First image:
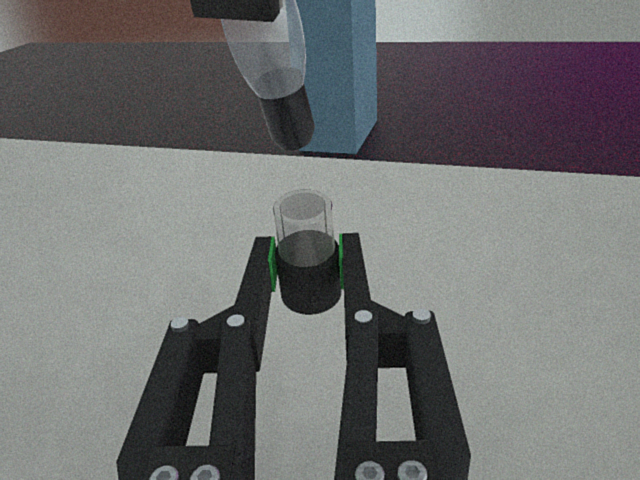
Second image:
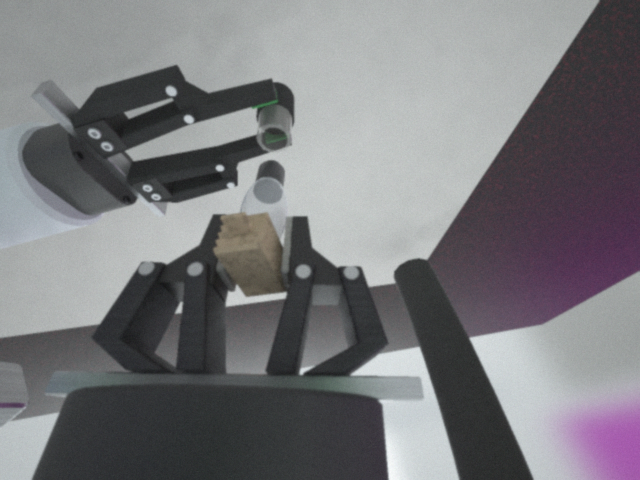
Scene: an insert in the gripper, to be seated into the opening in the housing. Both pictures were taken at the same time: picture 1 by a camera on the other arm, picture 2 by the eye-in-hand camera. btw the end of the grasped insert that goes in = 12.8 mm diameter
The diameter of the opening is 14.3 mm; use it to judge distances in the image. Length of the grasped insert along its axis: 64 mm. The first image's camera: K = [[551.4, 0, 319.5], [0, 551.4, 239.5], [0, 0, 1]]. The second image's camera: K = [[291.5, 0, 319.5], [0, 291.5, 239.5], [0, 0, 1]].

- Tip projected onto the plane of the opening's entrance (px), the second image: (274, 139)
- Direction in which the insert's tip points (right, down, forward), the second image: [-0.01, -0.73, 0.69]
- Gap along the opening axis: 22.6 mm
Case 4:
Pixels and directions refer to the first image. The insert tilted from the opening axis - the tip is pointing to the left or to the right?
Right
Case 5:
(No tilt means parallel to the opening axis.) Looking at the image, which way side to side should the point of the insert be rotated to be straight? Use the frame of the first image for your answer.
Left
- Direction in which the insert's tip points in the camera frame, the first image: [0.22, 0.74, 0.63]
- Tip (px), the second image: (272, 168)
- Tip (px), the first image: (295, 141)
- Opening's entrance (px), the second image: (274, 139)
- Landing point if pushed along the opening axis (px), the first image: (302, 205)
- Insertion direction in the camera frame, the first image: [0.06, 0.77, 0.64]
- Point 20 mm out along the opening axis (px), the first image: (296, 149)
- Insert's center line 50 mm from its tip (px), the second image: (258, 244)
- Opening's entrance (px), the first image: (302, 205)
